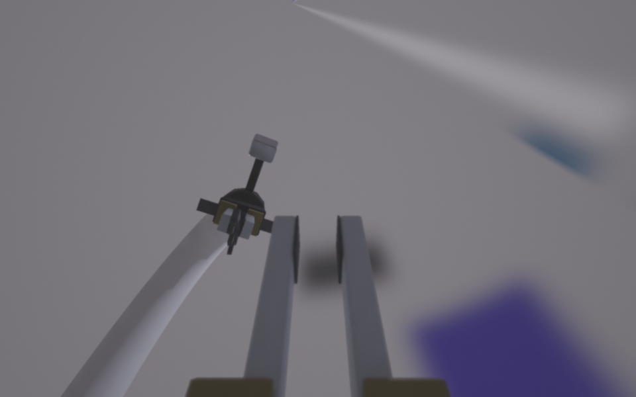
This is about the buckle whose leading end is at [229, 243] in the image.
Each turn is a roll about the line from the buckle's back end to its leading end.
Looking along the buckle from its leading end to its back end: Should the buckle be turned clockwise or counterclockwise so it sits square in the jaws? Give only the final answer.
Clockwise

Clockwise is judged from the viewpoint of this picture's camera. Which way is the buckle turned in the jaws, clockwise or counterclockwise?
Counterclockwise
